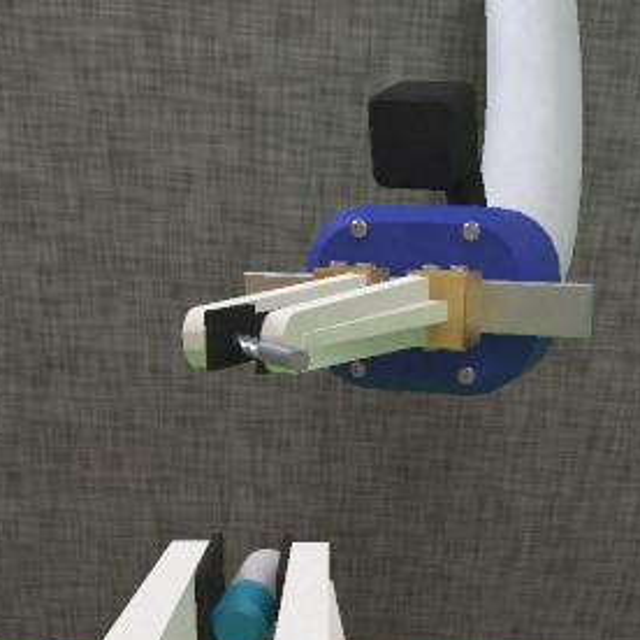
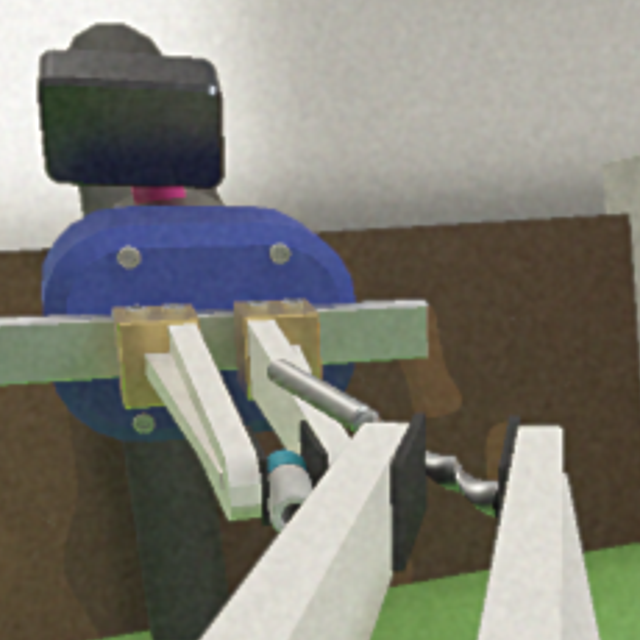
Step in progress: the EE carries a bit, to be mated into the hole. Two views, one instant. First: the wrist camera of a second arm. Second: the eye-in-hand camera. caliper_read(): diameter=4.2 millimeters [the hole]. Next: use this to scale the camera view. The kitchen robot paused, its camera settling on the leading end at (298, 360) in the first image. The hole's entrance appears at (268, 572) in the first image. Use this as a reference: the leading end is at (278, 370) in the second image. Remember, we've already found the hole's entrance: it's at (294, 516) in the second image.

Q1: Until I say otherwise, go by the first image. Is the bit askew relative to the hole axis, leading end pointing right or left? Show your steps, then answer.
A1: Leading end at (298, 360)
50 mm back along its center line: (242, 343)
If it were straight, that would be at (333, 334)
The difference has a component of 88.6 px left
At about 4.92 px/mm, that's 88.6 / 4.92 = 18.0 mm
Its rear end leans asin(18.0 / 50) = 21° that way, so its leading end points right
Answer: Right
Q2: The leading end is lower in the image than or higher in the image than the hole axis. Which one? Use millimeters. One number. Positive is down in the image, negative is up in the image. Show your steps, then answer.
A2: Leading end at (298, 360), hole at (268, 572)
Gap along the axis ≈ 17.3 mm
Pushed straight in, it lands at (281, 373)
Its miss has a component of 199.7 px up in the image
Scale that way ≈ 6.84 px/mm
Offset = 199.7 / 6.84 = 29.2 mm
Answer: -29.2
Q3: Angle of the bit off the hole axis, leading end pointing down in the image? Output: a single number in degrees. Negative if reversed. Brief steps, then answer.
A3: Leading end at (298, 360)
50 mm back along its center line: (242, 343)
If it were straight, that would be at (333, 334)
The difference has a component of 7.6 px down in the image
At about 5.07 px/mm, that's 7.6 / 5.07 = 1.5 mm
Its rear end leans asin(1.5 / 50) = 2° that way, so its leading end points up in the image
Answer: -2
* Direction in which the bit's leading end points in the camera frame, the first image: [0.32, 0.25, -0.91]
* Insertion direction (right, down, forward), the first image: [-0.05, 0.29, -0.95]
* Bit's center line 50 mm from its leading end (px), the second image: (471, 485)
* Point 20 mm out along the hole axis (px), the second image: (305, 565)
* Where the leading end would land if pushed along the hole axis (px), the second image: (270, 341)
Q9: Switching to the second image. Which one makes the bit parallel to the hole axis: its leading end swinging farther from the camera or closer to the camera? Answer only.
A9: Farther
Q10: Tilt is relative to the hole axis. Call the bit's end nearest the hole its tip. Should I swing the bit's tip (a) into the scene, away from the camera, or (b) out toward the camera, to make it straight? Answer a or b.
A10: a
